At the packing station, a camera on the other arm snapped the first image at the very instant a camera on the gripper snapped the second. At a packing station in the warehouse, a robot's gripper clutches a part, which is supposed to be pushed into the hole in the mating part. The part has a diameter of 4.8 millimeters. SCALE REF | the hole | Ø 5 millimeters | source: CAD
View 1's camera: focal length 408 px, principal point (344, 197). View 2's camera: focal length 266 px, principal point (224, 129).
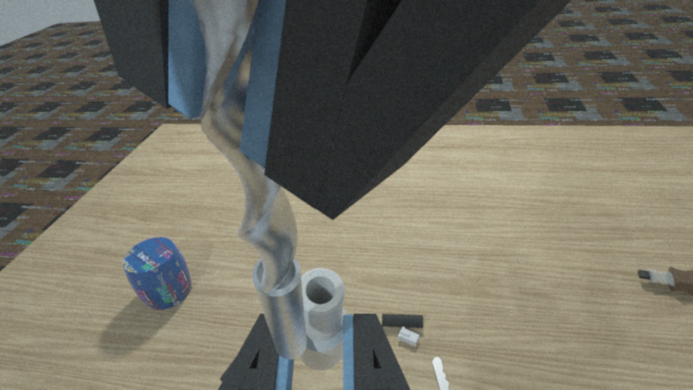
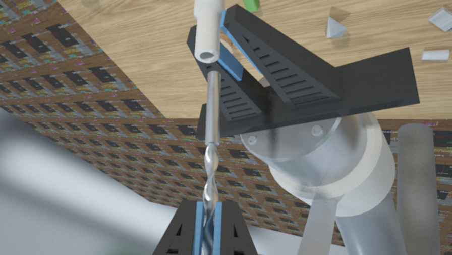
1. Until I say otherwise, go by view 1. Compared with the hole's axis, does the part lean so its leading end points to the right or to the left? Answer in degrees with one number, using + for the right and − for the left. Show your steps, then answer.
Leading end at (291, 343)
50 mm back along its center line: (240, 100)
If it were straight, that would be at (232, 95)
The difference has a component of 8.7 px to the right
At about 18.99 px/mm, that's 8.7 / 18.99 = 0.5 mm
Its back end leans asin(0.5 / 50) = 1° that way, so its leading end points to the left
So: -1
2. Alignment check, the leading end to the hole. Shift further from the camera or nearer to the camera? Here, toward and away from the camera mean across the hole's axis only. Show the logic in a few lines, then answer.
View 1: leading end at (291, 343), hole at (320, 289)
View 2: leading end at (214, 73), hole at (207, 56)
Let g be the gap along the axis, d the offset away from view 1's camera, and s the offset to the right in view 1
s ≈ -5.5 mm
In view 1 it looks -8.0 mm out along the axis: 0.37 g + 0.92 d + 0.1 s = -8.0
In view 2 it looks 5.9 mm out along the axis: 0.81 g - 0.36 d - 0.45 s = 5.9
Solving: g = 0.5 mm, d = -8.3 mm
So: further
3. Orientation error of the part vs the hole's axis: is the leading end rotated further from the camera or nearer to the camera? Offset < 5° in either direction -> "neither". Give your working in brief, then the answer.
Leading end at (291, 343)
50 mm back along its center line: (240, 100)
If it were straight, that would be at (232, 95)
The difference has a component of 5.6 px nearer to the camera
At about 12.74 px/mm, that's 5.6 / 12.74 = 0.4 mm
Its back end leans asin(0.4 / 50) = 0° that way
So: neither
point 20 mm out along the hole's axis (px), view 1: (319, 231)
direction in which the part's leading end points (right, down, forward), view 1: [-0.05, 0.56, 0.83]
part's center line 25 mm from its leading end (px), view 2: (212, 137)
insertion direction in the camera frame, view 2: [0.03, -0.94, 0.35]
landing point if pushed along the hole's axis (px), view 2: (214, 72)
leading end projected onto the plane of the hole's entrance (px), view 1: (291, 344)
